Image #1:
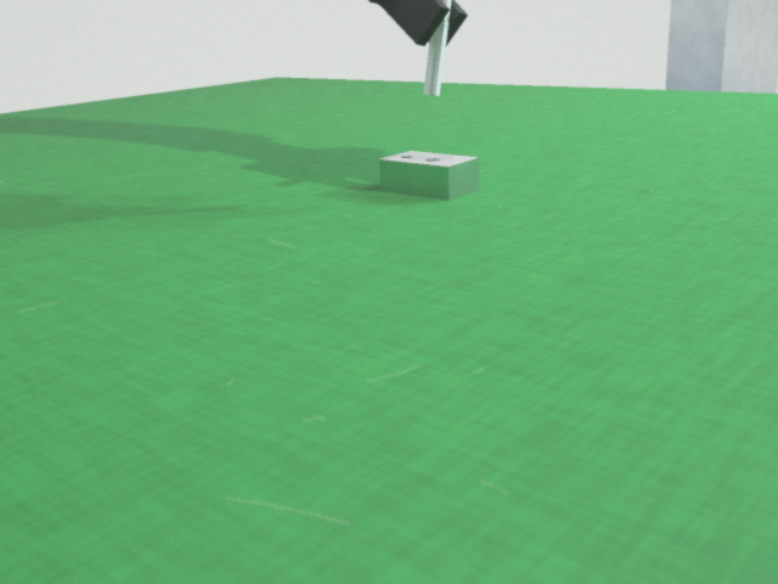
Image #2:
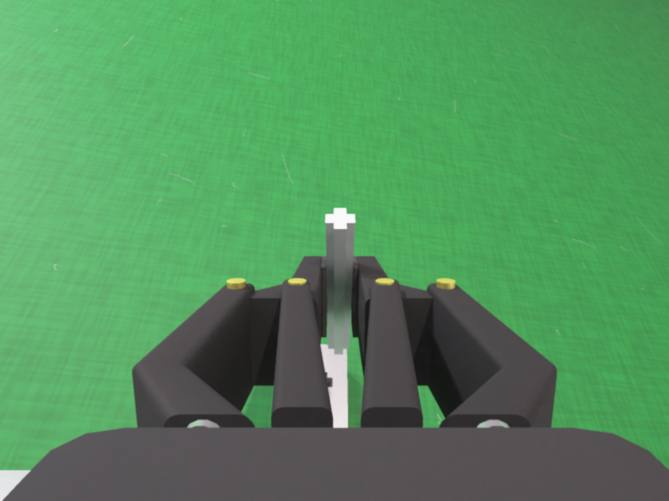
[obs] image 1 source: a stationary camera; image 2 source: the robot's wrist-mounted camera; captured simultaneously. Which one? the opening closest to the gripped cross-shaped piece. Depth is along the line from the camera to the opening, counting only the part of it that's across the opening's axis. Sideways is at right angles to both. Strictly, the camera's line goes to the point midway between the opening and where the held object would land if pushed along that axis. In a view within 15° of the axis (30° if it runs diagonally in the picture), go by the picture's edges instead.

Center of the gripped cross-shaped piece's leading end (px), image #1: (431, 94)
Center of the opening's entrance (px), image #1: (433, 159)
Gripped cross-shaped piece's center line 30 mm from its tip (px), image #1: (438, 36)
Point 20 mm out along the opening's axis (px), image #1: (432, 122)
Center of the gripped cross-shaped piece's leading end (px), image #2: (338, 345)
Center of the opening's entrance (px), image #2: (322, 381)
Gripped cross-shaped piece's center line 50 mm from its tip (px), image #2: (339, 261)
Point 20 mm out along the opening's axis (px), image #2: (331, 361)
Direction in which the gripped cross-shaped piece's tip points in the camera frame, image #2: [0.00, 0.67, 0.74]
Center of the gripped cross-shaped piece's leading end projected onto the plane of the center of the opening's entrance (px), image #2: (322, 381)
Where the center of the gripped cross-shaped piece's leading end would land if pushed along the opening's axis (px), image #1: (433, 159)
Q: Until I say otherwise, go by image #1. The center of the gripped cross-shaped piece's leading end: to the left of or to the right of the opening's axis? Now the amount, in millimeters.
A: 0.0 mm
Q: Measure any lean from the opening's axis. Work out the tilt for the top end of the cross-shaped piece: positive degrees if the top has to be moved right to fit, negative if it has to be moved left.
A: -9°
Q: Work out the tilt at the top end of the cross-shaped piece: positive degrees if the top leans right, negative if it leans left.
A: +9°
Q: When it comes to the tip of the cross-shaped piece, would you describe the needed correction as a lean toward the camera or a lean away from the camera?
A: Away
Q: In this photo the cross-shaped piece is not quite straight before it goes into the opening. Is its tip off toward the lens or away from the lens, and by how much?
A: Toward the lens, 8°
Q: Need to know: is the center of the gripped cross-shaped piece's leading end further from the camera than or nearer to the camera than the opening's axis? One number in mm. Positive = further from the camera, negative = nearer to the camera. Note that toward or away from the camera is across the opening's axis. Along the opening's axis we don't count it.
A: 0.0
